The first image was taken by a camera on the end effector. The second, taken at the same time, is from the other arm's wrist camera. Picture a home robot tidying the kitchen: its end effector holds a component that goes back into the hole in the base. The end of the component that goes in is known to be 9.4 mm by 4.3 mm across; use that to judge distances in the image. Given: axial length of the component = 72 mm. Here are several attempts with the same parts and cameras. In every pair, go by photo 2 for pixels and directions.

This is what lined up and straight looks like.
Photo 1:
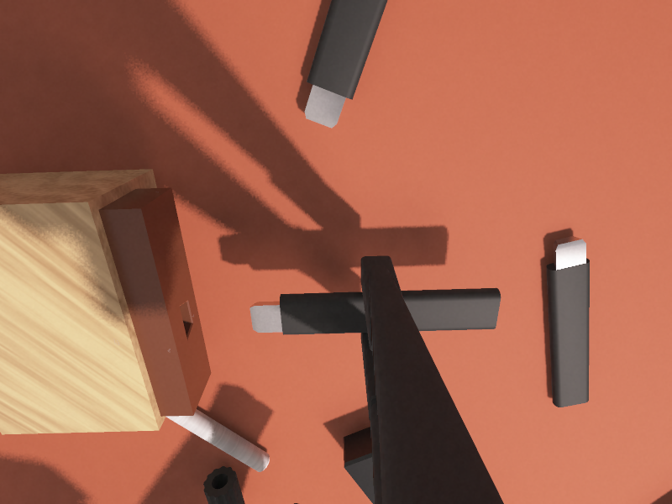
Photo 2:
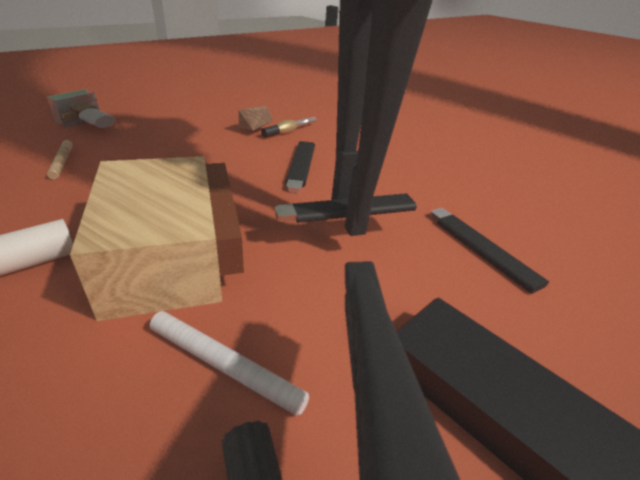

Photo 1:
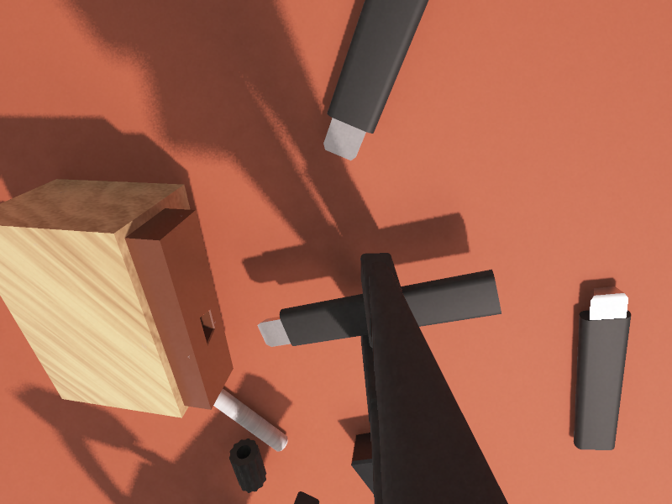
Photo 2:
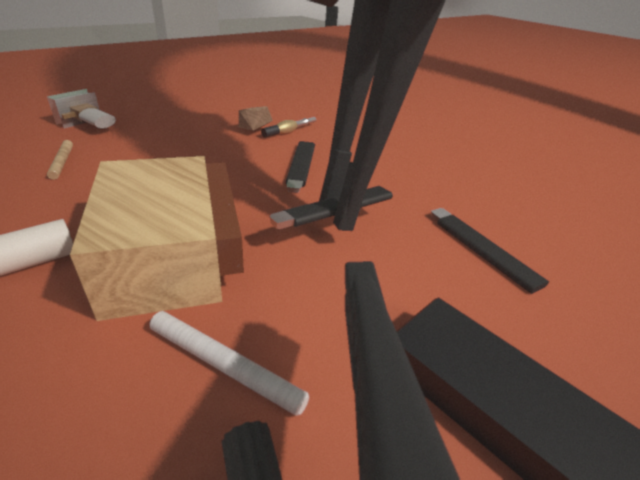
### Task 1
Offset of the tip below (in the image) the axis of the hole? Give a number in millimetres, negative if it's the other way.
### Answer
+4
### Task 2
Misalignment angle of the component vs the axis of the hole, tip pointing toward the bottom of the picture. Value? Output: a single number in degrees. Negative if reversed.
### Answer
+9
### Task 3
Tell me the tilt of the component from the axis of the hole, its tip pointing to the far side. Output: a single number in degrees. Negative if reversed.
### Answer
-16
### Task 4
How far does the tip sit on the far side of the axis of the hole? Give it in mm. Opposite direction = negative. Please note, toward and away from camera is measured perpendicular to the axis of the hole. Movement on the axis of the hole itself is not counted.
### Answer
-1
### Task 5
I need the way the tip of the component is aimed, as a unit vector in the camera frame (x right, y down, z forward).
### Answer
[-0.82, 0.27, -0.51]

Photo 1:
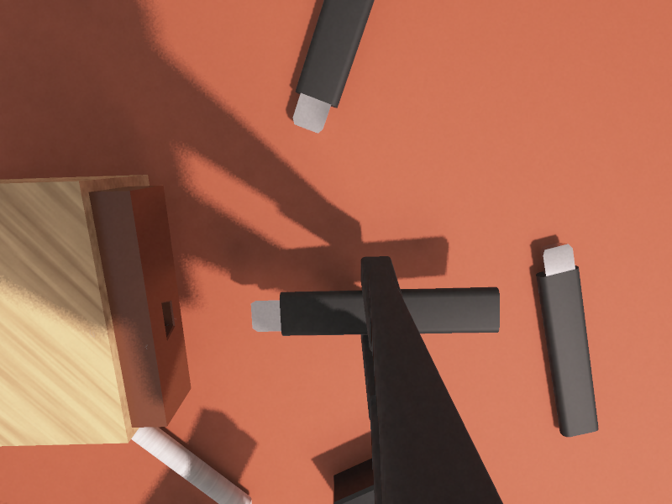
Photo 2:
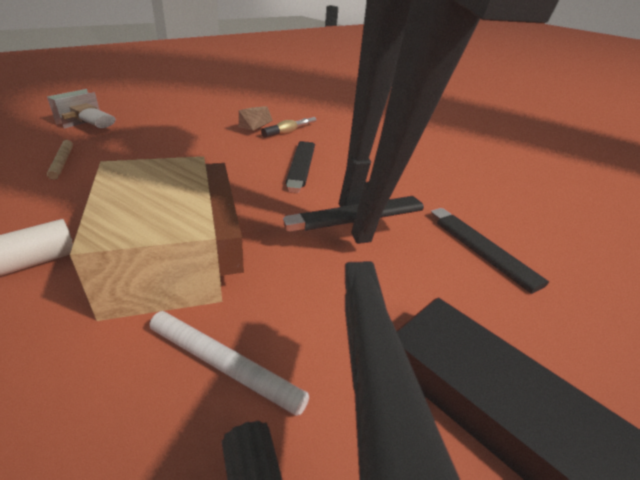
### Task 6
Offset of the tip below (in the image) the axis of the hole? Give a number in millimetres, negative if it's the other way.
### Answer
+5
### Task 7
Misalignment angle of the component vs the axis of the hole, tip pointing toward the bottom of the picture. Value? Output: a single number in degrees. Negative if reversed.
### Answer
+3
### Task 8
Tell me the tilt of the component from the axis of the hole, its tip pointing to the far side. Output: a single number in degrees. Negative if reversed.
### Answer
+1
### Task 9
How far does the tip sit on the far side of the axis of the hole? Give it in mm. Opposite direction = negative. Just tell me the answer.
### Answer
+1
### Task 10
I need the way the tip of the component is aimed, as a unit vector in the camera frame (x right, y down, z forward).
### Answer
[-0.95, 0.17, -0.25]

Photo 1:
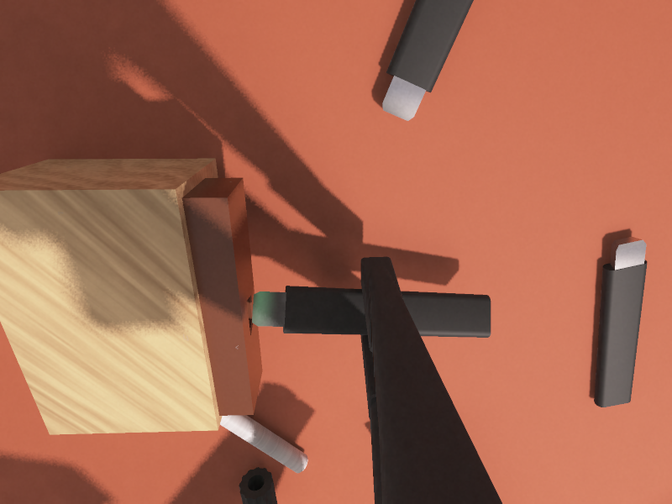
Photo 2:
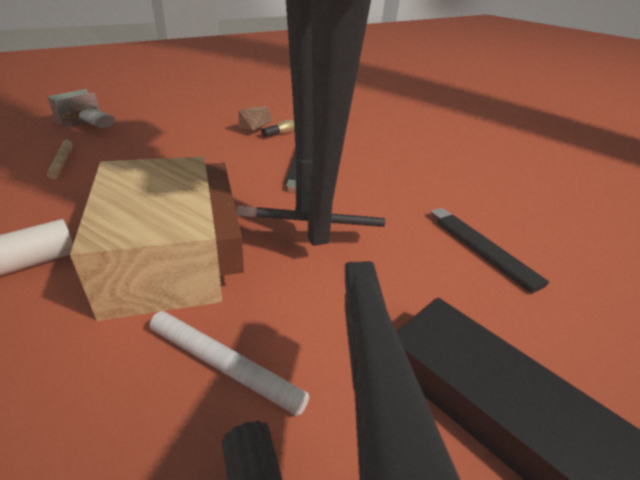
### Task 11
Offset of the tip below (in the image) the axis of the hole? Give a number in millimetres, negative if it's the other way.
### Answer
-4
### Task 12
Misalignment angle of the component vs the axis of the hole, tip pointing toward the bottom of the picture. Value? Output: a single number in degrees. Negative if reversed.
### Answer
-10
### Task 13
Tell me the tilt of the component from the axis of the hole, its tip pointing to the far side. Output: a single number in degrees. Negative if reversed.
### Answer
+3
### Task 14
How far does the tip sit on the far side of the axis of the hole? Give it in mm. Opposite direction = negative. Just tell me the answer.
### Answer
+1
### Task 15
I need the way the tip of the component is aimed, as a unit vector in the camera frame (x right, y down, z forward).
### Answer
[-0.97, -0.06, -0.24]

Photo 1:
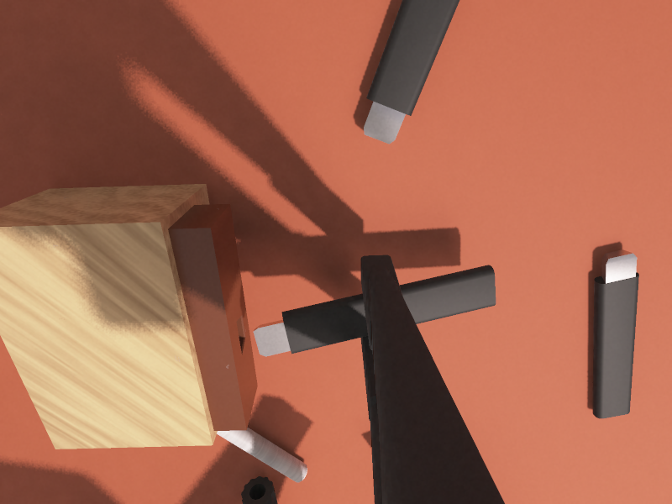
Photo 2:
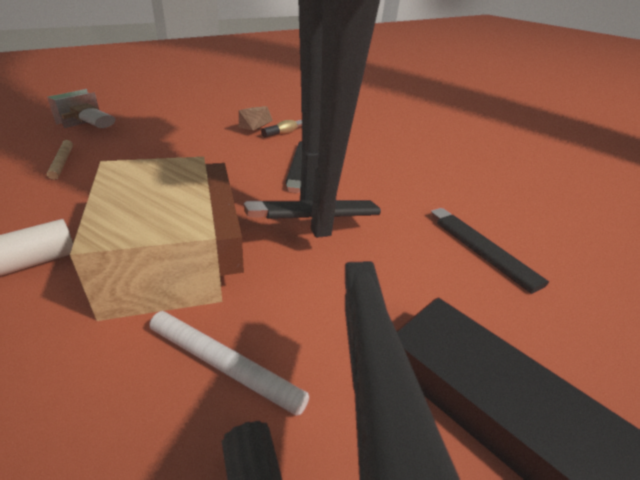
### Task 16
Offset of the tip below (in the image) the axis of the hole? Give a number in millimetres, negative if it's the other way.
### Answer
-3
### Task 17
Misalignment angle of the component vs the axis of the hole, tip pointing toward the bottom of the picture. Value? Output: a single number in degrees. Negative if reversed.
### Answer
-4
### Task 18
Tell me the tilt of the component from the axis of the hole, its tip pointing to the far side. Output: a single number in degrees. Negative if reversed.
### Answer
-11
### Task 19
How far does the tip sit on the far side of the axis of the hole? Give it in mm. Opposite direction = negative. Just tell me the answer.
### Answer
-2
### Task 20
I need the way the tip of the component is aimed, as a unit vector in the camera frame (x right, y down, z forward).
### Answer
[-0.89, 0.06, -0.46]
